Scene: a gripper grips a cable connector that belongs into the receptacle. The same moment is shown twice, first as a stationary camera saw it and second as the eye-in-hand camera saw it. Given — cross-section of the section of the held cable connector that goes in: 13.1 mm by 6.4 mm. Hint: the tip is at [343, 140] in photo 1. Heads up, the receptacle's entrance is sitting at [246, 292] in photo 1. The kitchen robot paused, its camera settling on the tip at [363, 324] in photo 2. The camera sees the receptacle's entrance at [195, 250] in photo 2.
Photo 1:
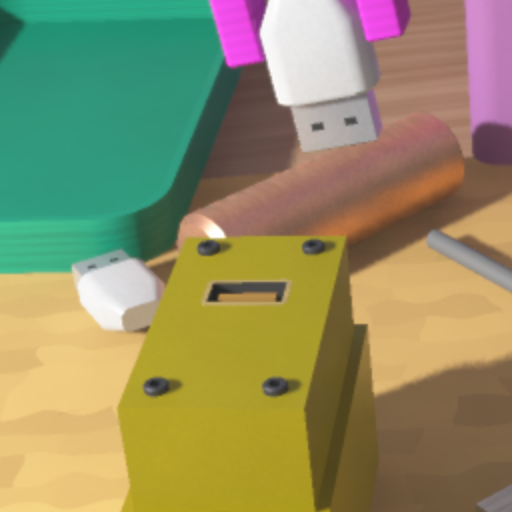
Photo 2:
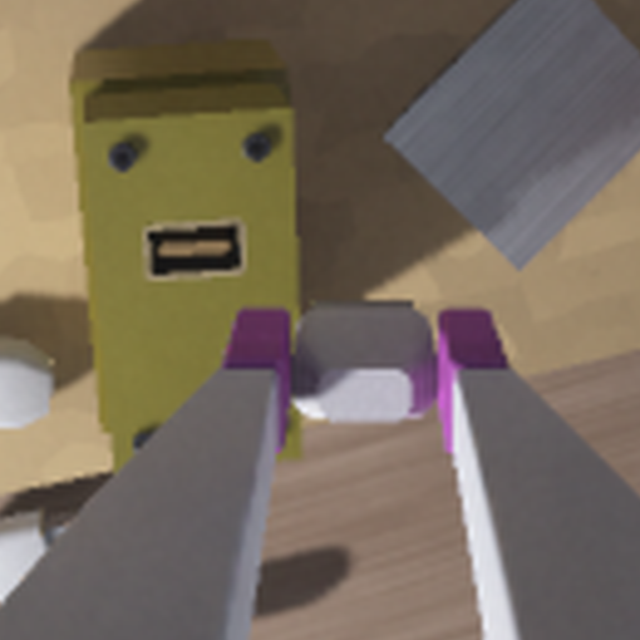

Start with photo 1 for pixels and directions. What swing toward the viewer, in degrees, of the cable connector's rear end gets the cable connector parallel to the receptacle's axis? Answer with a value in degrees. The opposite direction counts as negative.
6.3
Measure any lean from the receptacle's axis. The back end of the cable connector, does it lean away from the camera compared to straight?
Yes
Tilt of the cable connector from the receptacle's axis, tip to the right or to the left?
Right
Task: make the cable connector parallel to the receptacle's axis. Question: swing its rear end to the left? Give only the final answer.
No
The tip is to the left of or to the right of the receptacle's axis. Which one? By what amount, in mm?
19.5 mm right
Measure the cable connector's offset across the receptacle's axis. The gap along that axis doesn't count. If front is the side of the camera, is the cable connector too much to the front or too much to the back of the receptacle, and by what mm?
Too much to the front, 5.8 mm.
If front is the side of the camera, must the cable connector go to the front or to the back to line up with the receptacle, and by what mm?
To the back, 5.8 mm.
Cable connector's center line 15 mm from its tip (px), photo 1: [322, 57]
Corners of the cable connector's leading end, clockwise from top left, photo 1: [309, 139], [383, 127], [377, 141], [303, 153]
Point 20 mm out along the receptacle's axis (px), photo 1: [235, 194]
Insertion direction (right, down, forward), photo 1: [0.06, 0.87, 0.49]
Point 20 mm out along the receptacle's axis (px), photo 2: [204, 293]
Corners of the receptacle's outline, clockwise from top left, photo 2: [148, 231], [239, 224], [241, 268], [151, 275]
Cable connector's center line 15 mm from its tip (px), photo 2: [364, 359]
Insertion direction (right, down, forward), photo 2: [-0.08, -0.37, 0.93]
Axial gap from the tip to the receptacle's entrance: 31.0 mm
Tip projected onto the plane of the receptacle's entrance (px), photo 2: [326, 252]
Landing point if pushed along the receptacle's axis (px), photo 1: [356, 297]
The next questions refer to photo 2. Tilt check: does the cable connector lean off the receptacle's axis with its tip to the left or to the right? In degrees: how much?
8.2° right
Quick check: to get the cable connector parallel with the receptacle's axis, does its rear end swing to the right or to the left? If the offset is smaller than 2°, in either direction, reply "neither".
Right
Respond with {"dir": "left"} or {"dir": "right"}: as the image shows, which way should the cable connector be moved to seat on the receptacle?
{"dir": "left"}
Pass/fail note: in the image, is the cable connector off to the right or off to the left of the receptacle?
Off to the right
